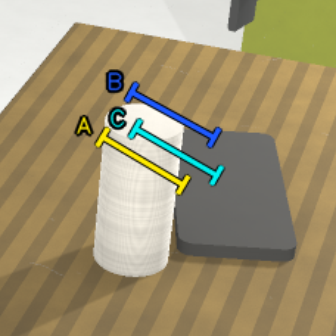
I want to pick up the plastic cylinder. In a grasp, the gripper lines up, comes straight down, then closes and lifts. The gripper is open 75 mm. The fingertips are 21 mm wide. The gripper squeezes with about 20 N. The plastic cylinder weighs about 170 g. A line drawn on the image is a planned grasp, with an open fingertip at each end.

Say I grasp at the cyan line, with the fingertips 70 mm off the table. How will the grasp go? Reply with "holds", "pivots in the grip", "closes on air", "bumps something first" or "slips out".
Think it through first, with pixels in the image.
Open fingertips: (135, 128) and (216, 175)
Way in: clear.
The fingers overlap it by 30 mm from their tips.
They meet a corner or a slope.
That's too steep for friction to hold.
Answer: slips out
